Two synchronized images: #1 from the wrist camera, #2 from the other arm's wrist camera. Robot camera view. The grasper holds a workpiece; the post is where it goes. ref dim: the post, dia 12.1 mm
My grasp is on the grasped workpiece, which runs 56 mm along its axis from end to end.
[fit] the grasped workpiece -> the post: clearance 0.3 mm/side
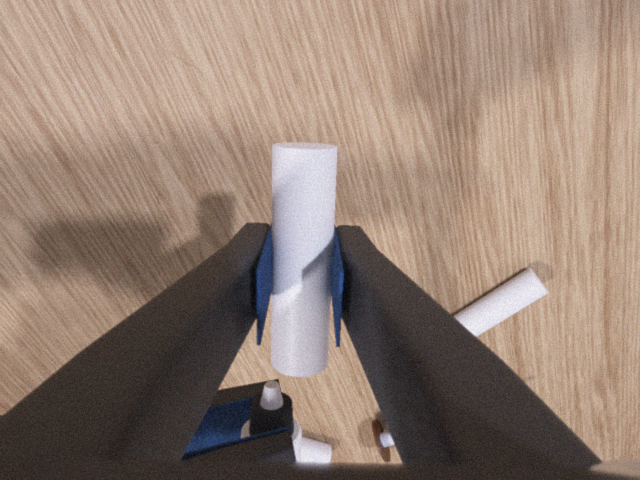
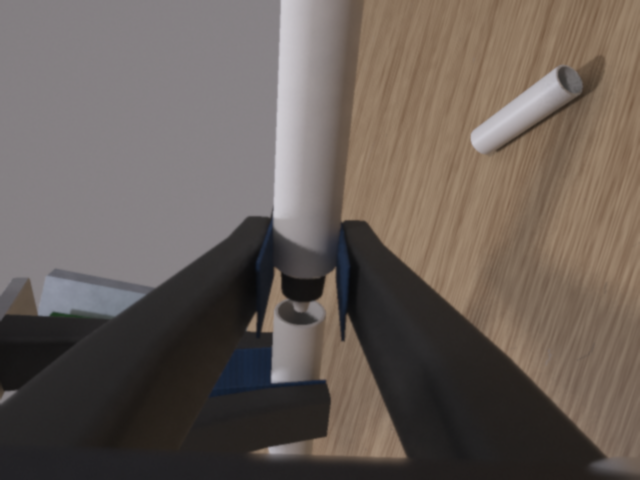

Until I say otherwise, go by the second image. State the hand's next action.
Move the workpiece 7.2 mm toward the viewer. Then guide it straight on.
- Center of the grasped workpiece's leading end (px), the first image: [299, 361]
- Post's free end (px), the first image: [271, 384]
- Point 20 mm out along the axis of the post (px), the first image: [272, 314]
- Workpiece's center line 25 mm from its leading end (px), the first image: [301, 271]
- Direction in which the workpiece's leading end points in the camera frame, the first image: [-0.03, 0.96, 0.29]
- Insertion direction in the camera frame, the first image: [-0.03, 0.96, 0.29]
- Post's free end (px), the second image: [301, 308]
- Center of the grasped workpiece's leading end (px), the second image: [300, 311]
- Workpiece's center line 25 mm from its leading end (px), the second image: [295, 377]
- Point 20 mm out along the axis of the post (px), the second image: [296, 366]
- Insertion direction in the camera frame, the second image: [0.08, -0.89, -0.46]
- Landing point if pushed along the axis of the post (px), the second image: [301, 293]
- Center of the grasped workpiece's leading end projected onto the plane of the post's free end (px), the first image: [299, 382]
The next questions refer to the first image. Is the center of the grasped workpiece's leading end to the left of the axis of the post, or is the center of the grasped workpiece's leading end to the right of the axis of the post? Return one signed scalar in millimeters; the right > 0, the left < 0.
7.2
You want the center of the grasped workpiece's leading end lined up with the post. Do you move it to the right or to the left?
Left
